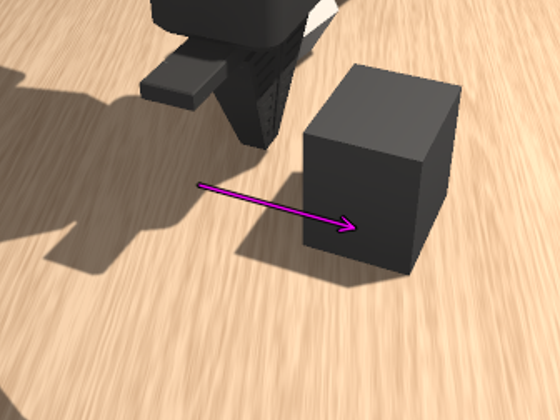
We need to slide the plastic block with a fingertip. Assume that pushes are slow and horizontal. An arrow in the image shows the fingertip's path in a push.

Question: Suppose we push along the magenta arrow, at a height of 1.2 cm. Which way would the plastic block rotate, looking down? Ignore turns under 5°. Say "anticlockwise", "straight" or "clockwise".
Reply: anticlockwise

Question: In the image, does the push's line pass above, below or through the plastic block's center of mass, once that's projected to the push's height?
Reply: Below it

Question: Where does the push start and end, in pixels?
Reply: From (199, 185) to (353, 227)
